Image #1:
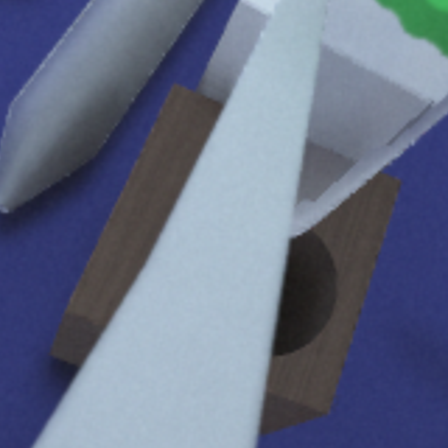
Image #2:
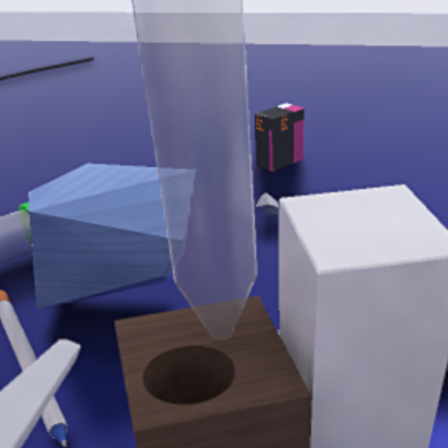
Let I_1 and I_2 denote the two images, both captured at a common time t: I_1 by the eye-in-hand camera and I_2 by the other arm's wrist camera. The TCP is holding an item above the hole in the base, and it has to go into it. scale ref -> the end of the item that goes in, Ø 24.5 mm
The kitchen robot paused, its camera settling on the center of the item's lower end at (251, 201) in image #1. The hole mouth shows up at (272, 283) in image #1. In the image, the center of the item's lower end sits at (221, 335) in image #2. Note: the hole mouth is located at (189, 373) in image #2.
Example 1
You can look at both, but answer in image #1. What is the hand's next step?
Move the item 6.4 mm right and 15.6 mm down in the image. Then slide it straight in.
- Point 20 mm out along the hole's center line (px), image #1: (295, 264)
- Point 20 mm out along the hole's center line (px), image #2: (182, 318)
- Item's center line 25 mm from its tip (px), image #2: (214, 265)
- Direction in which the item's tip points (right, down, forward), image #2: [0.06, 0.76, 0.65]
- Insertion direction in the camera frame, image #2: [0.04, 0.76, 0.64]
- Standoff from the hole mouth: 4.1 mm
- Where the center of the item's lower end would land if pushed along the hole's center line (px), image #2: (222, 345)
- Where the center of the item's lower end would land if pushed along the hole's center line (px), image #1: (247, 206)
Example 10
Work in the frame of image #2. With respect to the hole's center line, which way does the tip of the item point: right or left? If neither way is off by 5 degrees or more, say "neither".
neither
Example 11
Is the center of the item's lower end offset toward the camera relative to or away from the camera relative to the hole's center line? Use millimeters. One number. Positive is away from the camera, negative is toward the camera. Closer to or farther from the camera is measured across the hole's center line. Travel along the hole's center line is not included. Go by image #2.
12.5
